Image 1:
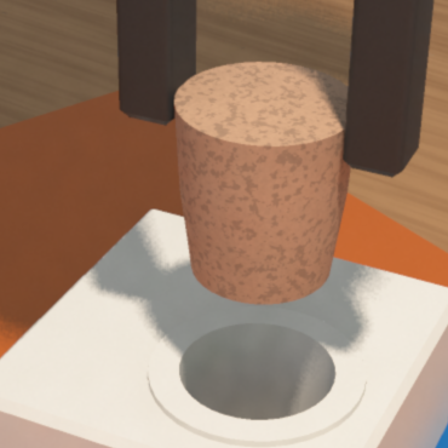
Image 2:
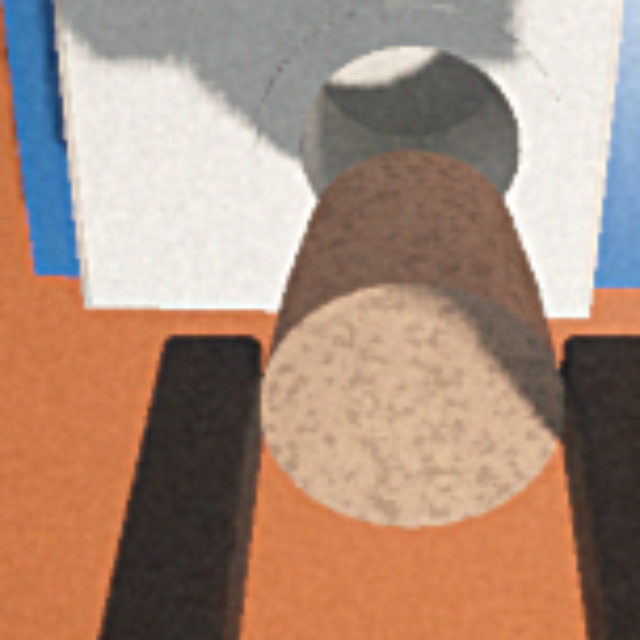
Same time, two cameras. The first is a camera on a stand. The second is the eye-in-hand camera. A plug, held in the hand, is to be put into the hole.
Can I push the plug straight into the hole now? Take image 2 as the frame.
Yes. It's lined up and straight, so slide it straight in.

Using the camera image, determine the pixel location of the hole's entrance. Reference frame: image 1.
[257, 369]

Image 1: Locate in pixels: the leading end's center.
[260, 264]

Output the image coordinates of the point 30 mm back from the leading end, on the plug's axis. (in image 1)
[266, 126]

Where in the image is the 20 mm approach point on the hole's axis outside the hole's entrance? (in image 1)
[260, 288]

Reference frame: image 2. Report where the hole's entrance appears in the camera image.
[410, 149]

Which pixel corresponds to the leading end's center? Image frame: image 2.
[411, 244]

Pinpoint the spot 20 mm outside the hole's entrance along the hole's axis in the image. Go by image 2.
[410, 219]

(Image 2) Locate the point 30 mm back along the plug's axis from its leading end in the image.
[412, 385]

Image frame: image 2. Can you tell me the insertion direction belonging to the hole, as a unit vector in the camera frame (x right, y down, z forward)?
[0.00, -0.58, 0.81]

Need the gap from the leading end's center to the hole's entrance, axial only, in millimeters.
25.8 mm

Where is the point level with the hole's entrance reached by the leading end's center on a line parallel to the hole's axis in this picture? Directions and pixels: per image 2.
[410, 150]

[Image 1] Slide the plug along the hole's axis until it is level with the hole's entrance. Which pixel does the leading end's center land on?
[257, 369]
